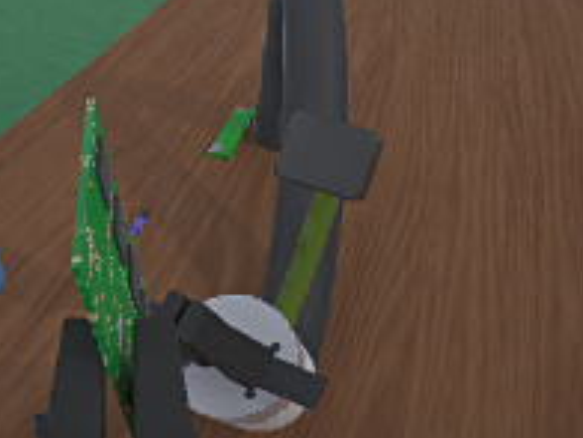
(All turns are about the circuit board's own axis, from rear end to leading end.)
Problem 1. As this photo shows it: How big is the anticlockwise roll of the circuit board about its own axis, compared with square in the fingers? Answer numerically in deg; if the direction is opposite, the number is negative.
12.5

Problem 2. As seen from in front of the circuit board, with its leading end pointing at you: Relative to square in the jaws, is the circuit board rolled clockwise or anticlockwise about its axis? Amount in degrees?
12.5° clockwise

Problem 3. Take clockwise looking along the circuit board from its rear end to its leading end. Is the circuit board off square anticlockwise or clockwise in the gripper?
Anticlockwise

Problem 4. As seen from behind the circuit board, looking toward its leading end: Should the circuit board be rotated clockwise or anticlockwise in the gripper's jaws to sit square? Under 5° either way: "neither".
Clockwise
